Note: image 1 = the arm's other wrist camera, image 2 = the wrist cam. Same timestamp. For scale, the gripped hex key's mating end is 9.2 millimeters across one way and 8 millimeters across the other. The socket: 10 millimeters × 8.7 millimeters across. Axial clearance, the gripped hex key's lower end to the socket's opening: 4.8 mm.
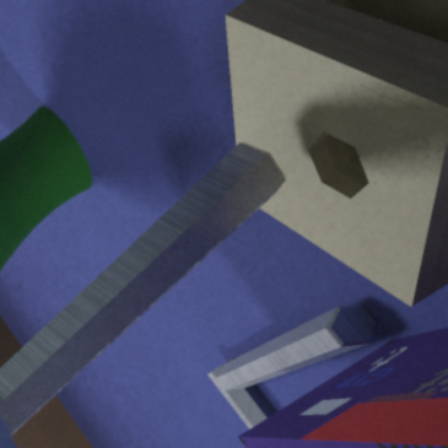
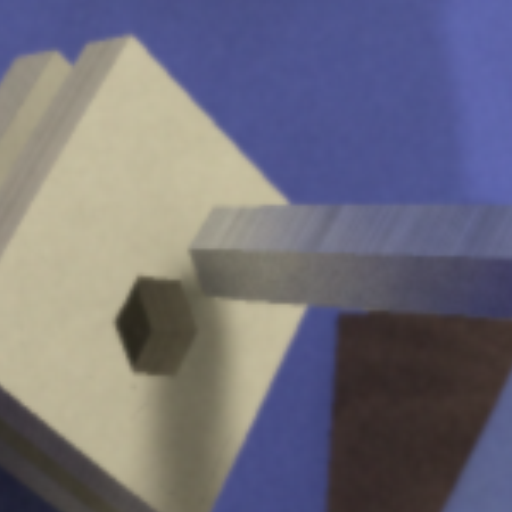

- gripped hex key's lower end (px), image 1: x=260, y=165
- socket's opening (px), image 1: x=337, y=165
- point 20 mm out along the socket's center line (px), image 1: x=198, y=261
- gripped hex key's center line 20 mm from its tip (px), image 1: x=147, y=271
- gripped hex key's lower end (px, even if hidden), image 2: x=227, y=254
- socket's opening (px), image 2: x=156, y=326
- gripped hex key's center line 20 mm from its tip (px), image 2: x=371, y=258
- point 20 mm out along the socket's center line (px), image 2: x=319, y=327
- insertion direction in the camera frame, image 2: [-0.81, 0.03, 0.58]
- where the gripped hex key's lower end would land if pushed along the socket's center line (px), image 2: x=190, y=255
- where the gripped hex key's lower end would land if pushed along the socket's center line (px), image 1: x=292, y=143

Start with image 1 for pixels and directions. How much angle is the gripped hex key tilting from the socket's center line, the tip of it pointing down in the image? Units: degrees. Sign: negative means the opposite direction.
-9

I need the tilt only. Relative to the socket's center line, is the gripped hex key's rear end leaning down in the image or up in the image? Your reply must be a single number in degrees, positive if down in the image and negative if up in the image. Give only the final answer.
9

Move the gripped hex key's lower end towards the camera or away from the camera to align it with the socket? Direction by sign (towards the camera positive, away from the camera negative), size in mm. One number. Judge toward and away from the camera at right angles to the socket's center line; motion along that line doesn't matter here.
5

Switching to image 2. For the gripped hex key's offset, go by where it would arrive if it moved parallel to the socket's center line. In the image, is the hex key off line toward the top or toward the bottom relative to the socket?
Toward the top
